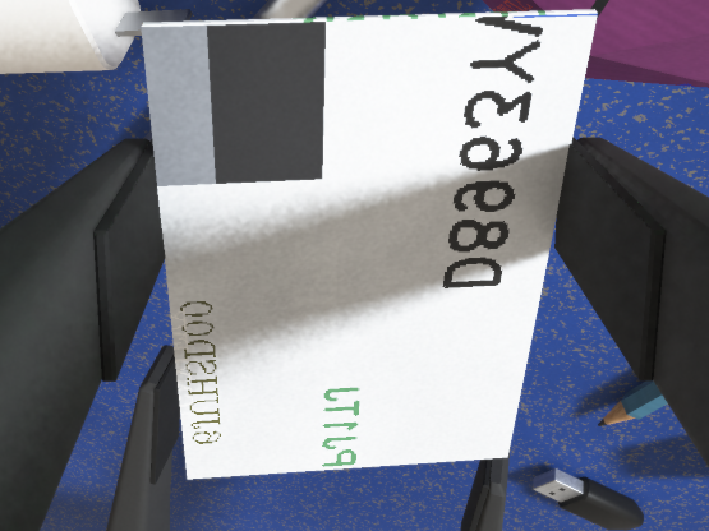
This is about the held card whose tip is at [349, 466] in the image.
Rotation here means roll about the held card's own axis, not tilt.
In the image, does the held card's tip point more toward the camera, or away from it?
away

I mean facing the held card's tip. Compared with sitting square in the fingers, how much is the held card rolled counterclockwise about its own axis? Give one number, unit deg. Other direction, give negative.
-5
